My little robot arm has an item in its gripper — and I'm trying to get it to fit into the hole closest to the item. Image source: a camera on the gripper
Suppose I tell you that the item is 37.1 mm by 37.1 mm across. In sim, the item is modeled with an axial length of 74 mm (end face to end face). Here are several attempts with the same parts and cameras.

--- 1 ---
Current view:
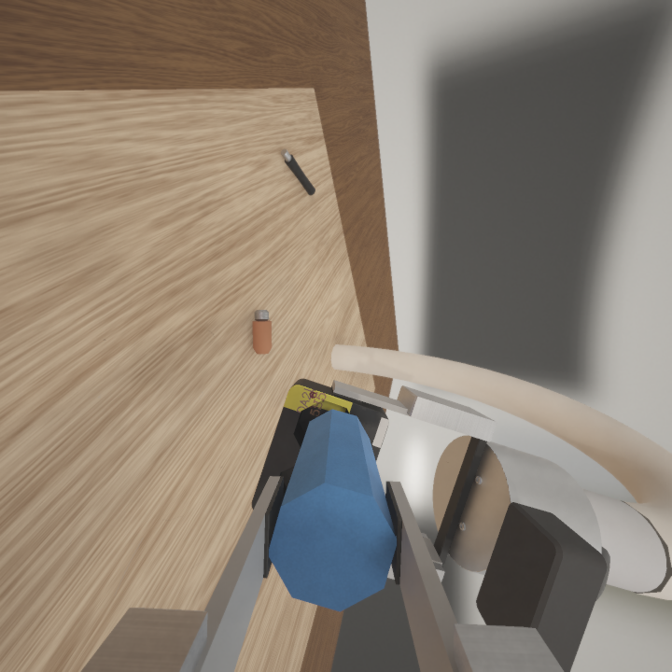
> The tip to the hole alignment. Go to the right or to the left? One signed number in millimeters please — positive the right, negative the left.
-7

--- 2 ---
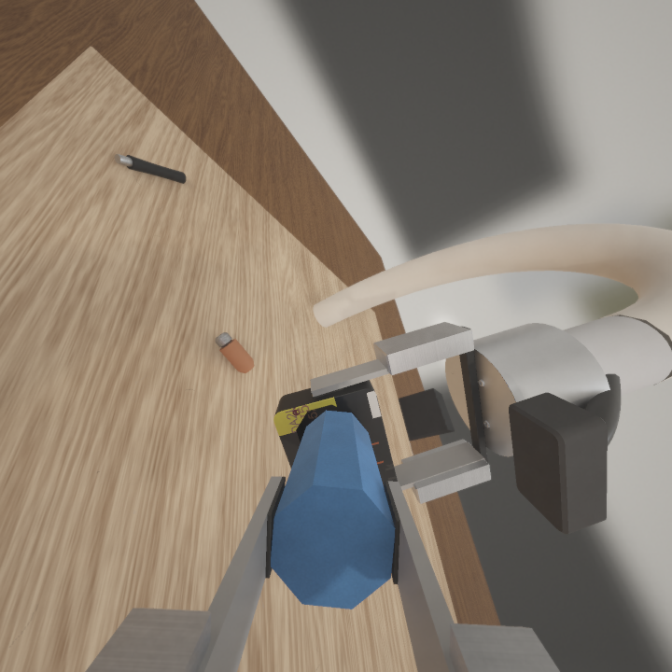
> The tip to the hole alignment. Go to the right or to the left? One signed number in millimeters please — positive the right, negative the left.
-5

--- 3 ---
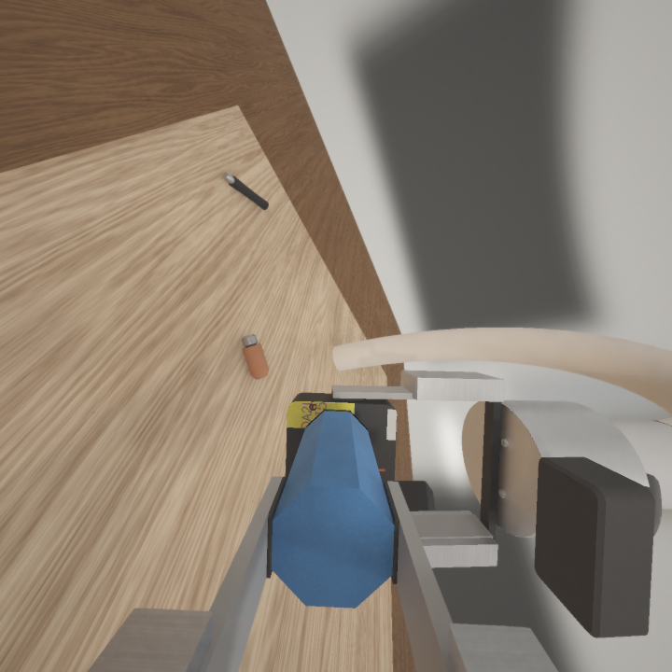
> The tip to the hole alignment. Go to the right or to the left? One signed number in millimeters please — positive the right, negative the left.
0

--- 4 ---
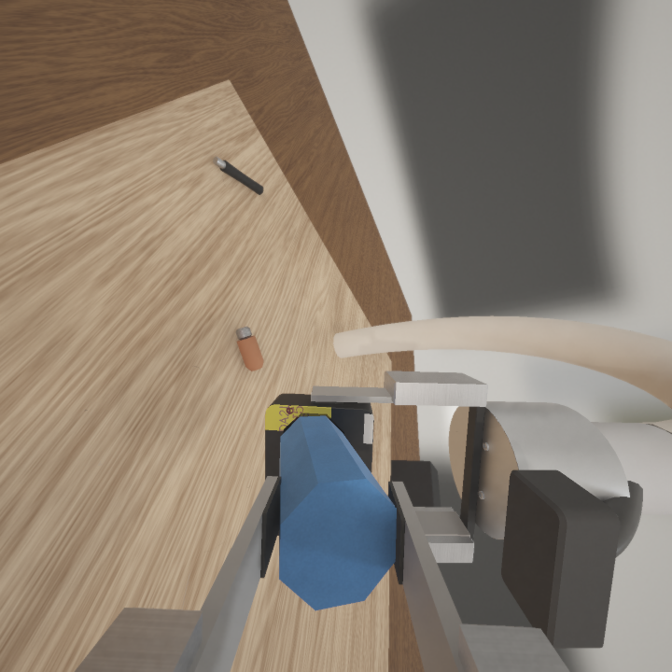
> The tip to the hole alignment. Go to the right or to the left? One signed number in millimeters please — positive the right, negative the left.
0
